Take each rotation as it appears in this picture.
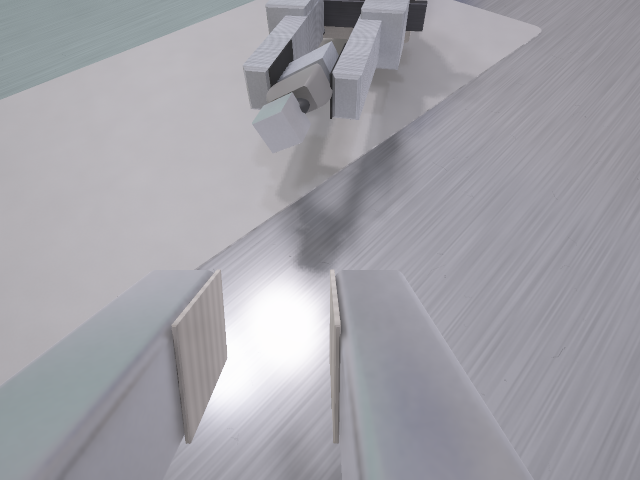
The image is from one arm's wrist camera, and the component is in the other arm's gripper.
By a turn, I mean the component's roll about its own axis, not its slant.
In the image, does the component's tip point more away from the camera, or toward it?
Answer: toward

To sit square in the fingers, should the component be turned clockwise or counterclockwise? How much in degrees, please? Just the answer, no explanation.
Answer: clockwise, 28°
